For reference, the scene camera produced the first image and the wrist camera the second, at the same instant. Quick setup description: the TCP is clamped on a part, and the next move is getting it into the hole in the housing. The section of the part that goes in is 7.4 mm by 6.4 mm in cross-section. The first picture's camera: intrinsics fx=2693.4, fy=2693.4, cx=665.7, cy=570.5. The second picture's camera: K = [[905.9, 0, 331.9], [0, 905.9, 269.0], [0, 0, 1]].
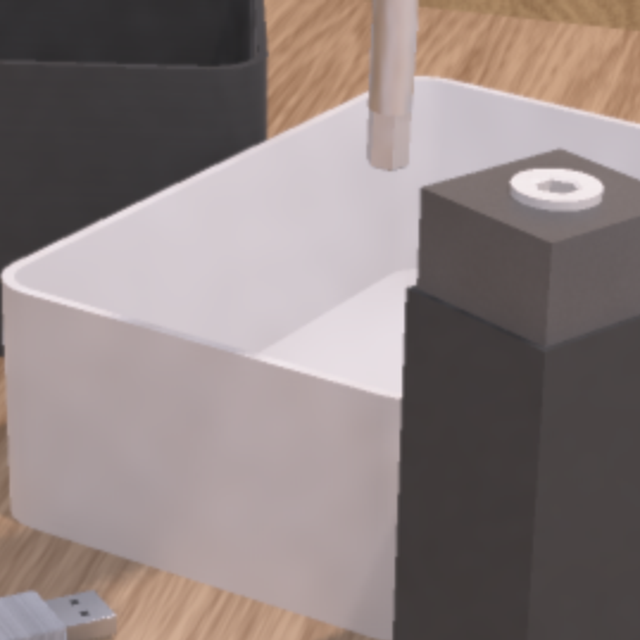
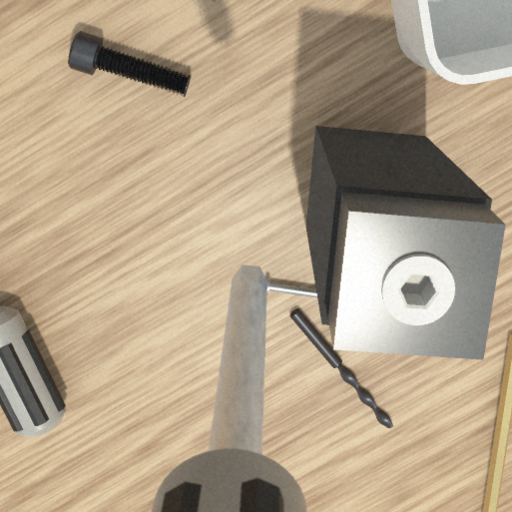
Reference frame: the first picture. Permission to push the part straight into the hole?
No. Shift the part 29 mm right and 25 mm to the far side. Then push it straight in.
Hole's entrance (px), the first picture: (556,184)
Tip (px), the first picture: (387,164)
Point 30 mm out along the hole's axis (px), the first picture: (567,20)
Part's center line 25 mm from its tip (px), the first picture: (394,20)
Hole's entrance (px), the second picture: (418,291)
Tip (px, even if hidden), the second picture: (249,279)
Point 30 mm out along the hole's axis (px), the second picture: (443,341)
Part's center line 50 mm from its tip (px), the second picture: (240,388)
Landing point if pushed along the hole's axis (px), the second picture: (250,263)
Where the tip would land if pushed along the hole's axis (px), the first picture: (385,224)
